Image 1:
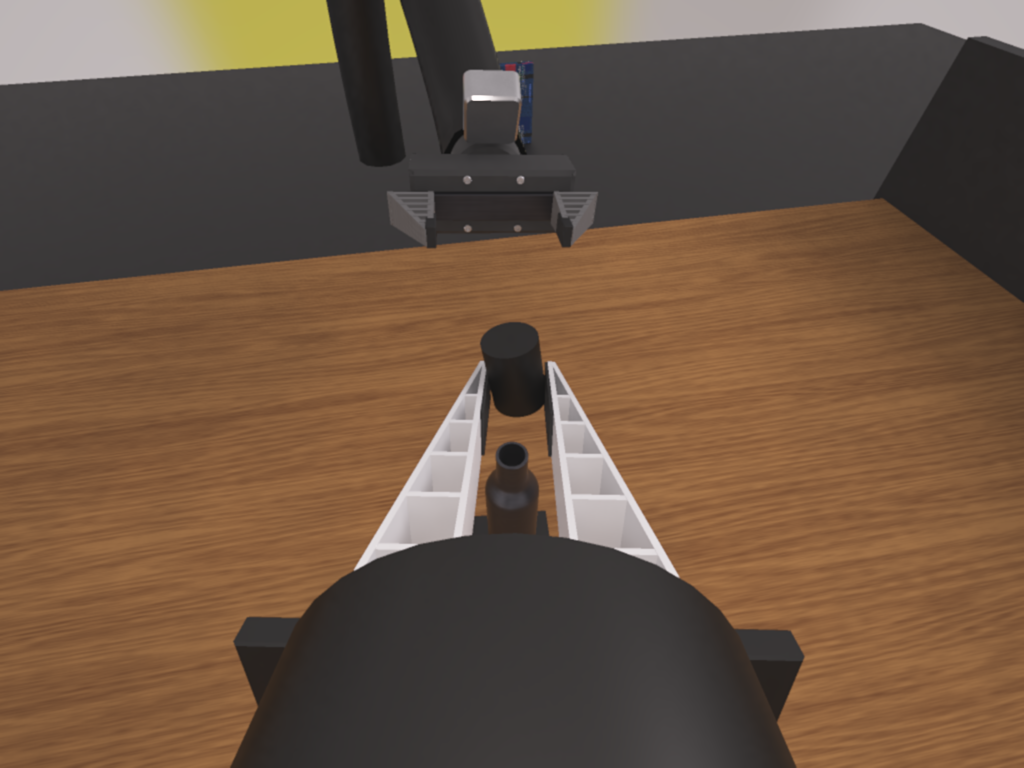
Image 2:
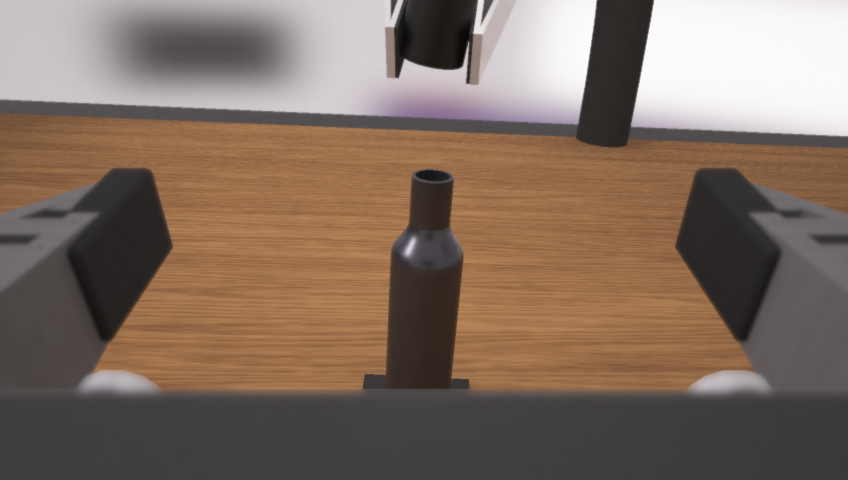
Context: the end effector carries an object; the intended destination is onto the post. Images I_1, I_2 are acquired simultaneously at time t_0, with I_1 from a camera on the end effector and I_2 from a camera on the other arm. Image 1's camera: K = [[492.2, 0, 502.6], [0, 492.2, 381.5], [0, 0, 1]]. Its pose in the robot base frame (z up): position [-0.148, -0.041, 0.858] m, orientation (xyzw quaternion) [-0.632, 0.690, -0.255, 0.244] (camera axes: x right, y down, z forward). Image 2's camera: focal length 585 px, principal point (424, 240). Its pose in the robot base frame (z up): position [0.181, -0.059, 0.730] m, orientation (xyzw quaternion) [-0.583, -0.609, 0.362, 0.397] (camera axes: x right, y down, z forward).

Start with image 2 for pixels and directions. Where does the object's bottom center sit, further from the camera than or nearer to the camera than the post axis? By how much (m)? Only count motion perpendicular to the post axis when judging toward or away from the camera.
0.0006 m nearer
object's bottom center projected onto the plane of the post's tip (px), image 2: (423, 175)
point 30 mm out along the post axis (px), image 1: (511, 416)
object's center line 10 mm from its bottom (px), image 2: (437, 28)

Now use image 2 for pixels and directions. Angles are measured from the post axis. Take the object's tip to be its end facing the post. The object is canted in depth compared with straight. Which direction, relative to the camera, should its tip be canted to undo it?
Toward the camera

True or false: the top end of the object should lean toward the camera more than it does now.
False
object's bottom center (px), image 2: (431, 59)
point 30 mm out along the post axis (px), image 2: (438, 92)
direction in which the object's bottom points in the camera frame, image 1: [0.15, 0.73, 0.66]
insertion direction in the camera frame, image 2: [-0.06, 0.90, 0.42]
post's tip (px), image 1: (512, 454)
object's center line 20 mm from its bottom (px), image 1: (513, 361)

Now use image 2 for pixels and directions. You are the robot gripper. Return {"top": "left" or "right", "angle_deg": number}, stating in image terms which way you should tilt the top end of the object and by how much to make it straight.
{"top": "left", "angle_deg": 8}

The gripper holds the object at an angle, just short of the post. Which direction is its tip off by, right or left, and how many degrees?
Left, 8 degrees

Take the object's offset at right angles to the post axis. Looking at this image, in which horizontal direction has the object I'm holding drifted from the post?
To the left.

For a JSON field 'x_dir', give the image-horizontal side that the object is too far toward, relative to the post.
left
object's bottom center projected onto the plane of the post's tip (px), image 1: (518, 453)
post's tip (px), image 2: (432, 175)
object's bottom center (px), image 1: (519, 398)
